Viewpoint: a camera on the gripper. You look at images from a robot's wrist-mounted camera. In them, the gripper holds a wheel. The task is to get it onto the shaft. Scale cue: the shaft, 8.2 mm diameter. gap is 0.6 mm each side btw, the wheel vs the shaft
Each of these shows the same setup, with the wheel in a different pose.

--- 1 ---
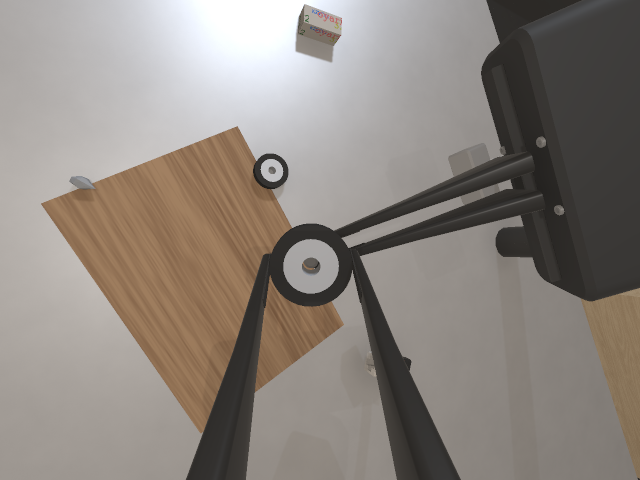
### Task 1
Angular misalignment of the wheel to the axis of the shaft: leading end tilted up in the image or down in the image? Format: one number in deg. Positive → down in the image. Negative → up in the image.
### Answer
0
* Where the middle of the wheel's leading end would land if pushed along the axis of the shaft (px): [310, 261]

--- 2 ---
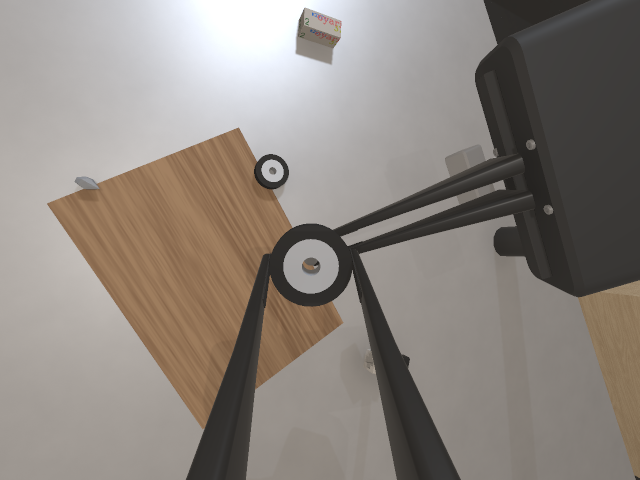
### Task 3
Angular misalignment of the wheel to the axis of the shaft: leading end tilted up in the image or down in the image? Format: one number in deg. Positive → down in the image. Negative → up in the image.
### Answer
0
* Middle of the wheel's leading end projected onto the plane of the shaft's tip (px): [310, 259]

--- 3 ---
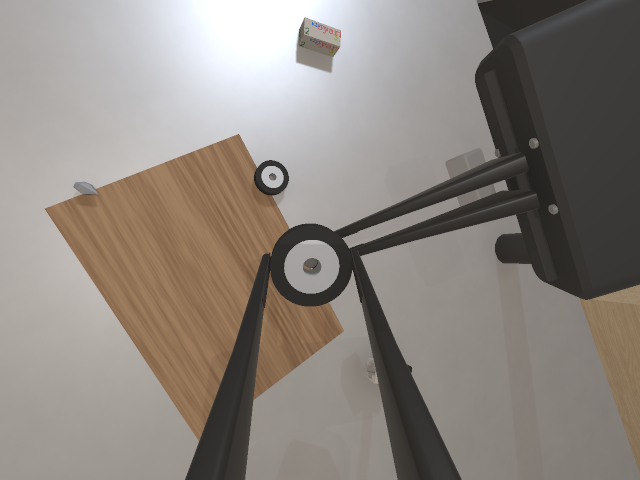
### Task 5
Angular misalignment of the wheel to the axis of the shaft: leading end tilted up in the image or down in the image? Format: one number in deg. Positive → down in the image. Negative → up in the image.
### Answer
-3
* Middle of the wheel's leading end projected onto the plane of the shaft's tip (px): [309, 260]

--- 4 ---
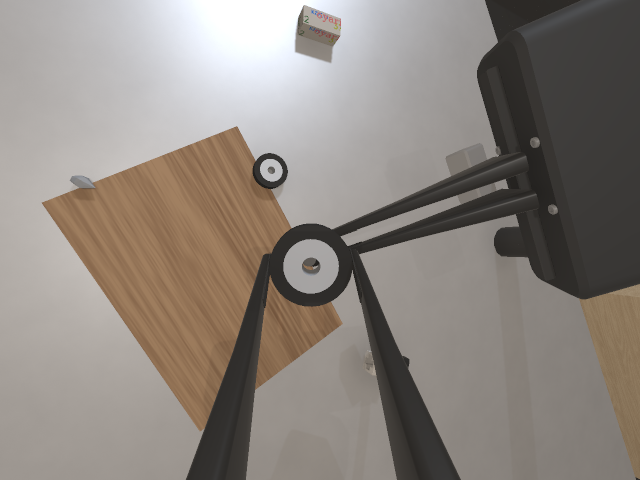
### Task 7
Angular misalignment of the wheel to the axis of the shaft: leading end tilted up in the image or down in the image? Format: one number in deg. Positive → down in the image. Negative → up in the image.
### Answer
0
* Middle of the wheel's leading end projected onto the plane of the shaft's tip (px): [310, 260]

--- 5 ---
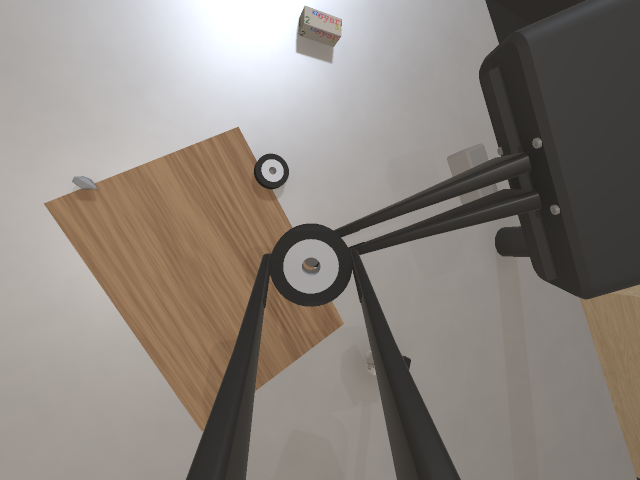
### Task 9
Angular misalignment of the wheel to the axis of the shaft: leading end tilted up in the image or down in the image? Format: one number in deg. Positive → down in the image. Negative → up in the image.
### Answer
0
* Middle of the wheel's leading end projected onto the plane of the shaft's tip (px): [310, 260]

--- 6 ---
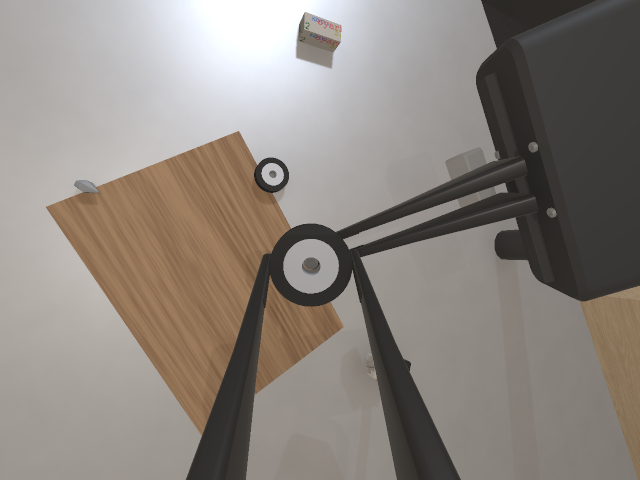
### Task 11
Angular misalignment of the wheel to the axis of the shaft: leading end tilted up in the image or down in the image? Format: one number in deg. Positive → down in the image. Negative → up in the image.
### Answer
0
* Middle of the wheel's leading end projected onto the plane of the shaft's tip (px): [310, 260]

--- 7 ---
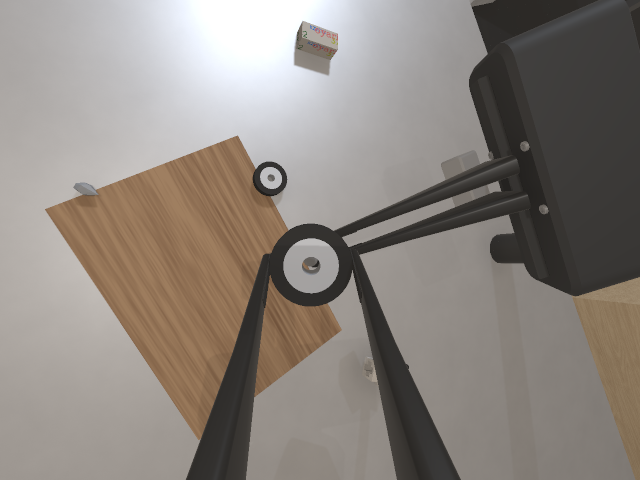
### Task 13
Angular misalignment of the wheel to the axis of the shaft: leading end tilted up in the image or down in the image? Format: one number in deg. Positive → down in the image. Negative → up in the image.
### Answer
0
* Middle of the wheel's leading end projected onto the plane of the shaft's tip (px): [310, 259]
